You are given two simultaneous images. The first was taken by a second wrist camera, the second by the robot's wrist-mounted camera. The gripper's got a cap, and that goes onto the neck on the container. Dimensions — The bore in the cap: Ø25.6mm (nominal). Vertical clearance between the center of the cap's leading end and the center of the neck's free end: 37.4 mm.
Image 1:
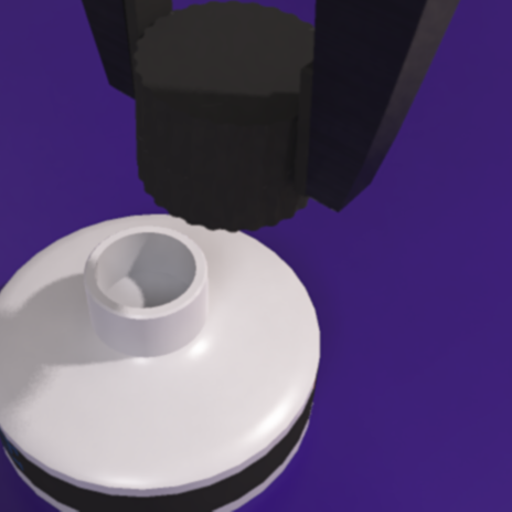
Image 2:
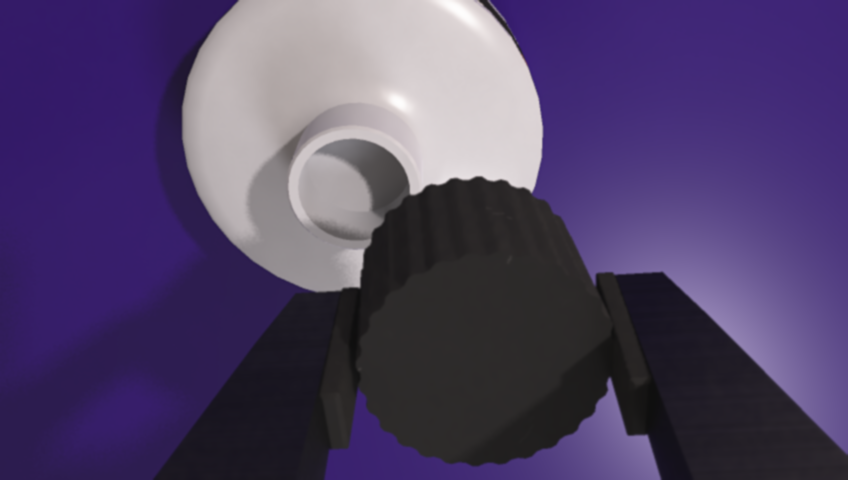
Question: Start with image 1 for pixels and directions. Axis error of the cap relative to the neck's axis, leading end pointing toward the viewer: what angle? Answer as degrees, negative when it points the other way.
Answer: -2
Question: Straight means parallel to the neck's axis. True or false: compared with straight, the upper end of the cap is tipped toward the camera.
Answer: True
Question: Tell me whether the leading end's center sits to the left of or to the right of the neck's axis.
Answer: right
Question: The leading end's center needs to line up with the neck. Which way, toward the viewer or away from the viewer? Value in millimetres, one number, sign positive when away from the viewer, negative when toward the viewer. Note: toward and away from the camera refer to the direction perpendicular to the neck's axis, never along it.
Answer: 11.6
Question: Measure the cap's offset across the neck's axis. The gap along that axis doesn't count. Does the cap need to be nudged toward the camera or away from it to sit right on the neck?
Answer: Away from it
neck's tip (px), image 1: (145, 268)
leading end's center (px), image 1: (229, 164)
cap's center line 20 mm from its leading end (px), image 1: (237, 63)
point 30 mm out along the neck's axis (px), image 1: (135, 155)
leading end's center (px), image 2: (469, 276)
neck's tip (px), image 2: (354, 191)
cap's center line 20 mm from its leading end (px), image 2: (486, 362)
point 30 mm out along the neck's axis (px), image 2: (337, 276)
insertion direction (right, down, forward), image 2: [0.00, -0.47, 0.88]
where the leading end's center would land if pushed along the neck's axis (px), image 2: (459, 169)
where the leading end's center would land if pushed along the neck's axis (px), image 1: (227, 310)
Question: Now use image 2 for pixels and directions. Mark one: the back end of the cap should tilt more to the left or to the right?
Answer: left
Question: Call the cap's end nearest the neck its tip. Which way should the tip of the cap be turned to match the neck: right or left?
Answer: Right
